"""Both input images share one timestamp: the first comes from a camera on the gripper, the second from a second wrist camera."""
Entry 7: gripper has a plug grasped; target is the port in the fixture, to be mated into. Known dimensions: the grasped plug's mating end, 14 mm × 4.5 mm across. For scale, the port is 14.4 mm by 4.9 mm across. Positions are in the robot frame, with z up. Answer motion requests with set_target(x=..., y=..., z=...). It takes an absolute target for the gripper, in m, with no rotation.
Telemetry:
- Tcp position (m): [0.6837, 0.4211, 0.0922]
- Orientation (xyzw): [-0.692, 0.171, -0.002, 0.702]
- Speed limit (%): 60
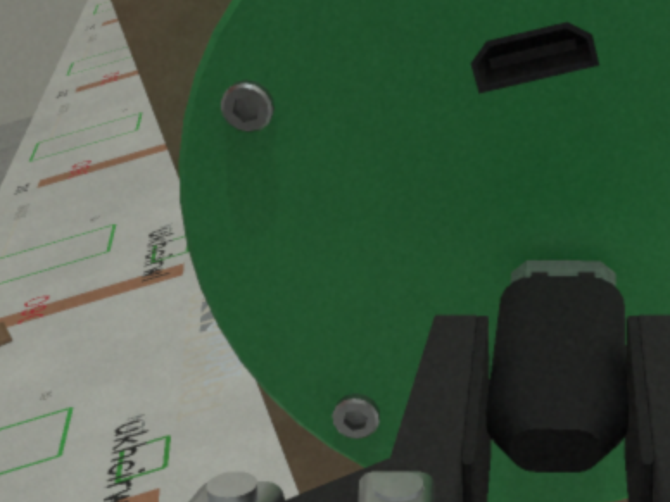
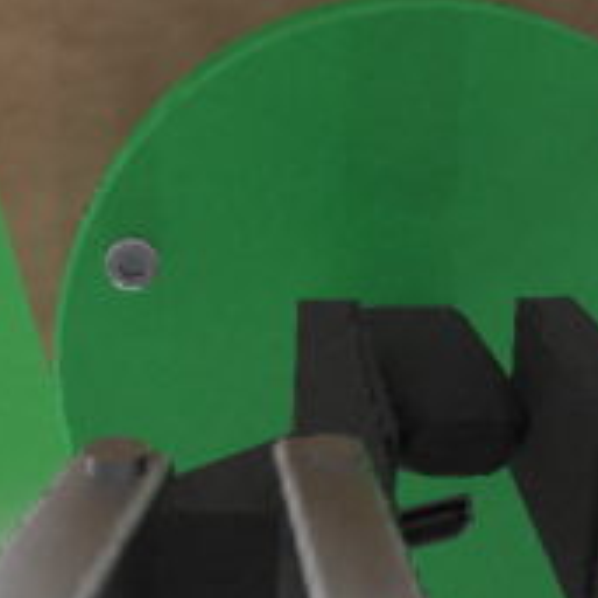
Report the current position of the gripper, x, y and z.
[0.6837, 0.4211, 0.0922]
